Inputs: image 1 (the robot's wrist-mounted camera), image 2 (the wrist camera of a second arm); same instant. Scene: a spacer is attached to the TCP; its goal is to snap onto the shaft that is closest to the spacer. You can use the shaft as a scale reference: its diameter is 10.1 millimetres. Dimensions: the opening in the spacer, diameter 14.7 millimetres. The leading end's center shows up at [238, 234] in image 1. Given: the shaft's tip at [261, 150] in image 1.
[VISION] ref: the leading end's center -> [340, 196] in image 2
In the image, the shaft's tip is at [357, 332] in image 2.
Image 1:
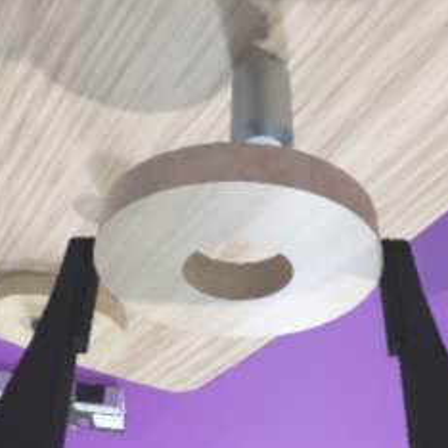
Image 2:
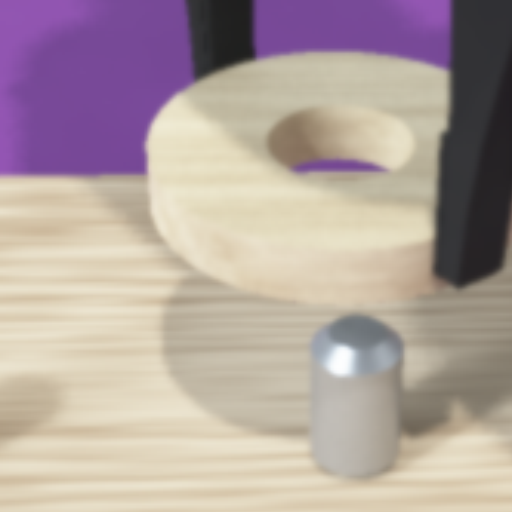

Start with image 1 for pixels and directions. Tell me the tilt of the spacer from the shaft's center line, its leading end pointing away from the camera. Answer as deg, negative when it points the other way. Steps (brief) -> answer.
If it were straight, the spacer would be seen about 54° from end-on
It's seen about 54° from end-on
Its rear end leans 54 - 54 = 0°
Answer: 0
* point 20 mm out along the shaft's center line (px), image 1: [262, 258]
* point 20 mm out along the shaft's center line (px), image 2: [360, 173]
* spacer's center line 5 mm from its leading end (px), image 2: [340, 154]
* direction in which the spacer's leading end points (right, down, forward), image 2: [-0.05, 0.80, 0.60]
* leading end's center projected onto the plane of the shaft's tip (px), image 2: [338, 318]
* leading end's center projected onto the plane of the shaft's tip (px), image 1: [241, 151]
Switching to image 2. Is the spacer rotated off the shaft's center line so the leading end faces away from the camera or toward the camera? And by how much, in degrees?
0°
